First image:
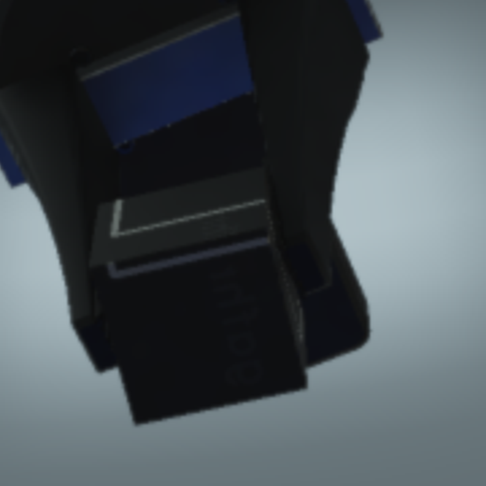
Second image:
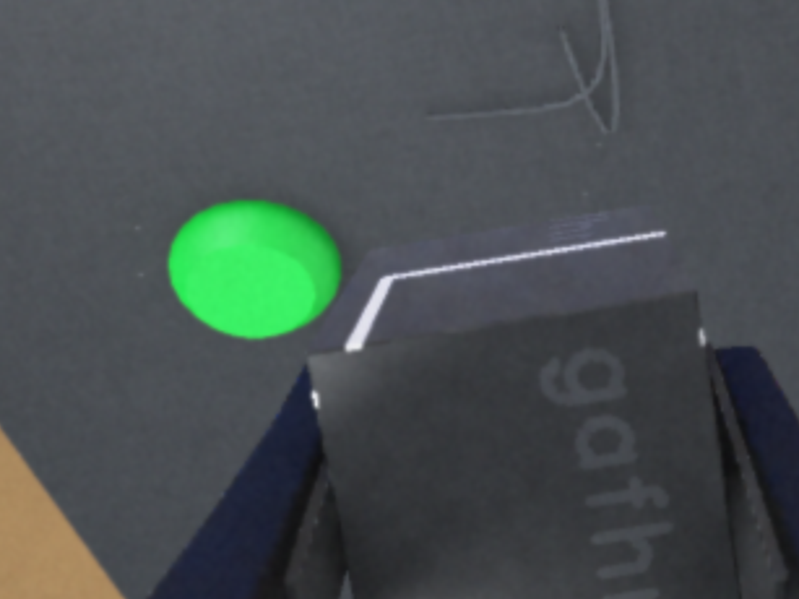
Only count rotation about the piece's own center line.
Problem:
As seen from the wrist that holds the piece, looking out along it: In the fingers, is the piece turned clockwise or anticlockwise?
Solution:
anticlockwise
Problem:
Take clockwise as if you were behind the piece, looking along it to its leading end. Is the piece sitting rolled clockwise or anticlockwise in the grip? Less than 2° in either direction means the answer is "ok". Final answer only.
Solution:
anticlockwise
